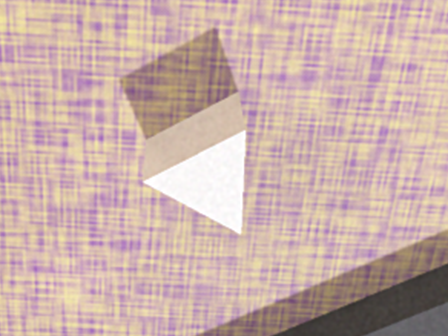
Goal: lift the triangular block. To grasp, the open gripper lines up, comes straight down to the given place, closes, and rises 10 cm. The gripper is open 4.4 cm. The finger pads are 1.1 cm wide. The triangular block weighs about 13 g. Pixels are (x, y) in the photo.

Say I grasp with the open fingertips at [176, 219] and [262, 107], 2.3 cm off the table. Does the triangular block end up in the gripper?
Yes.
